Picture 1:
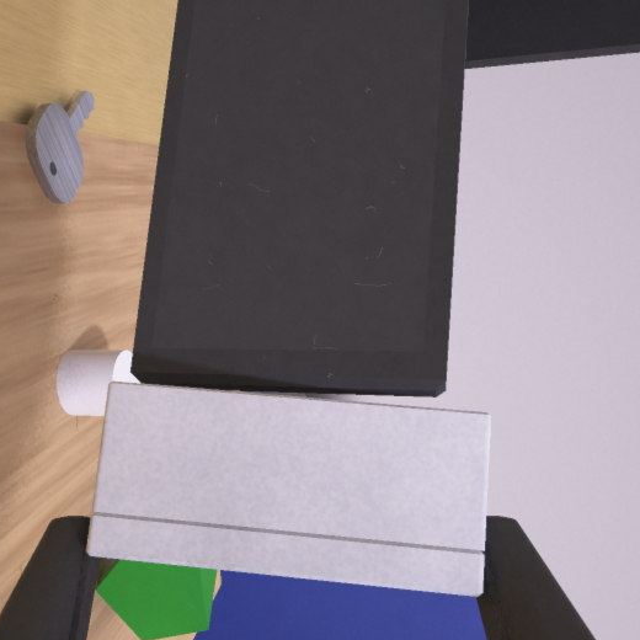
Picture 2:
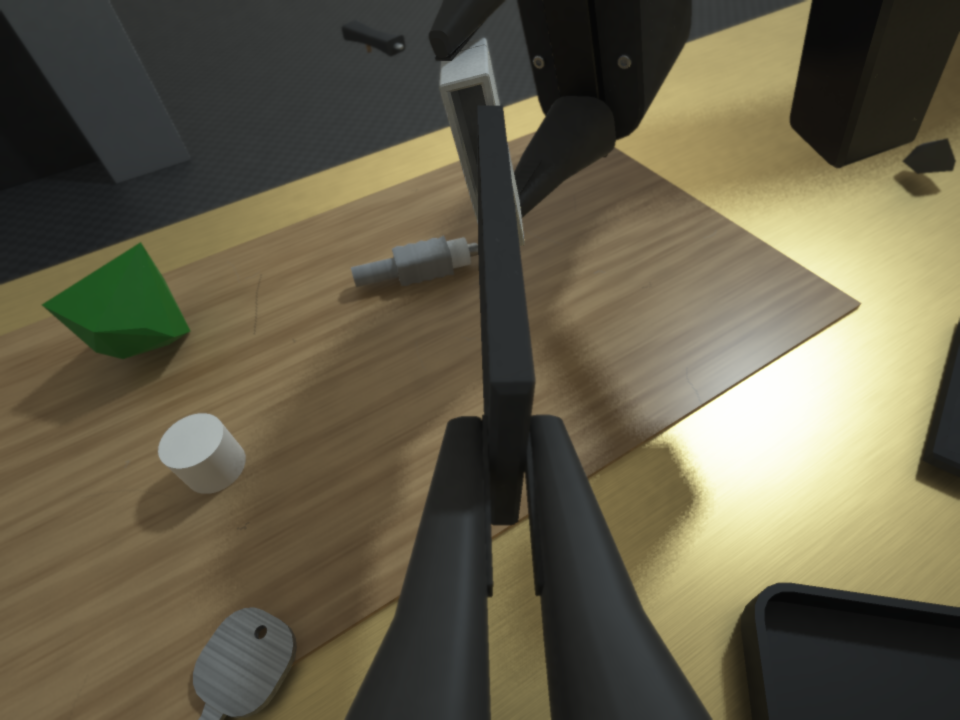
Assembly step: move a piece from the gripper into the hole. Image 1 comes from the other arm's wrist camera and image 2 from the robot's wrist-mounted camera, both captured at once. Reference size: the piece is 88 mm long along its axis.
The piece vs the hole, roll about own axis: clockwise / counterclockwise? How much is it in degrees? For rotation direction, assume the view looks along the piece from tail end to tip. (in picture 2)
13° clockwise
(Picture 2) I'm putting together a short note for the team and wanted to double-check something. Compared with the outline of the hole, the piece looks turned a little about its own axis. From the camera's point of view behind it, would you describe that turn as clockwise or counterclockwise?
Clockwise
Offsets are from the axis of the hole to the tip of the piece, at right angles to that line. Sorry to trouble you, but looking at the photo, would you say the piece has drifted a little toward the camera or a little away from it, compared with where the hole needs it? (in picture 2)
away
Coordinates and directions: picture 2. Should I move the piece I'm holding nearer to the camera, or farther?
I should move it nearer.
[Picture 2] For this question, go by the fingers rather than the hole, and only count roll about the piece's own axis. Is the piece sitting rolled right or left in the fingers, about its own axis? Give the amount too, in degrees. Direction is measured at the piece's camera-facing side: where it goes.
0°
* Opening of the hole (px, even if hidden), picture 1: (295, 405)
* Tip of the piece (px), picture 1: (280, 389)
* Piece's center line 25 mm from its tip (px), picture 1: (296, 227)
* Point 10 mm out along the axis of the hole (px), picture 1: (301, 338)
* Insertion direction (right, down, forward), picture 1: [-0.10, 0.98, -0.14]
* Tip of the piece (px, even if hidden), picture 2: (489, 187)
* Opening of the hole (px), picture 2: (487, 176)
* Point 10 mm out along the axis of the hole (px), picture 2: (488, 196)
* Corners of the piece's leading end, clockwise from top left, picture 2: (482, 108), (497, 108), (494, 251), (482, 251)
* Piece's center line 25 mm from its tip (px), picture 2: (492, 243)
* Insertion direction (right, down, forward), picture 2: [-0.02, -0.76, 0.65]
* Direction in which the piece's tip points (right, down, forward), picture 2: [-0.02, -0.76, 0.65]
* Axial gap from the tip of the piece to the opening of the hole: 0.22 cm
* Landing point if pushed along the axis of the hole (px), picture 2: (488, 183)
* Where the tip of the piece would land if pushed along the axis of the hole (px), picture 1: (279, 404)
